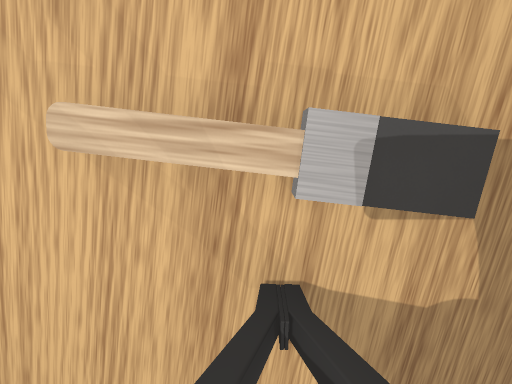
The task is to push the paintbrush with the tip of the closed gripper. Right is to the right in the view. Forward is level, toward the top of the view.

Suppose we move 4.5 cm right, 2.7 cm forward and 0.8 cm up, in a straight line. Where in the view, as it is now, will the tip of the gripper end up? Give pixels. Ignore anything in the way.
[395, 247]

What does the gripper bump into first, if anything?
Nothing
